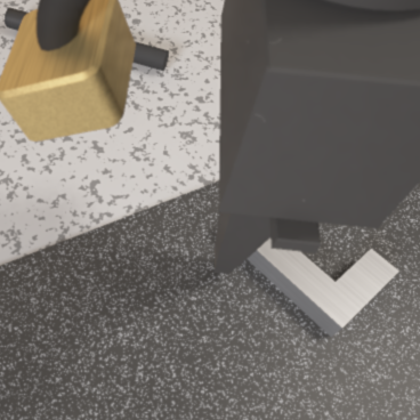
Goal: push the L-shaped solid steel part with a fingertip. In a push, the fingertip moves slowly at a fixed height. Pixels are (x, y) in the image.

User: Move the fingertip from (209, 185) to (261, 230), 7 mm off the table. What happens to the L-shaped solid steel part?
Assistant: It slides along with almost no turn.
